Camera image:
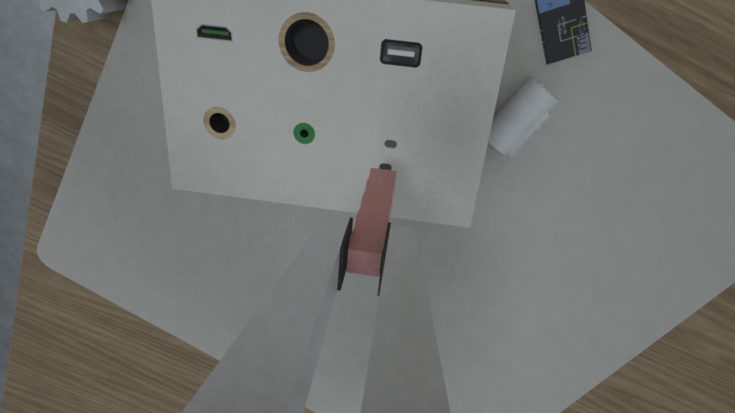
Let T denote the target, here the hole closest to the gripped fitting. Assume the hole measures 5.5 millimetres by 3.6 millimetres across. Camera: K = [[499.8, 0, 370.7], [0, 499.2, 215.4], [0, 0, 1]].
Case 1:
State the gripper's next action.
It's lined up and straight, so guide it straight in.

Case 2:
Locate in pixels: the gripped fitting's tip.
[385, 166]

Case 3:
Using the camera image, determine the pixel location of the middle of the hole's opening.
[390, 144]

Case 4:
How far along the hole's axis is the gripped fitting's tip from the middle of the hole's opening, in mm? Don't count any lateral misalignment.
25.8 mm

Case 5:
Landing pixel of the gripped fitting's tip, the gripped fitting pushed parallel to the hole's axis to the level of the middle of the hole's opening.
[390, 144]
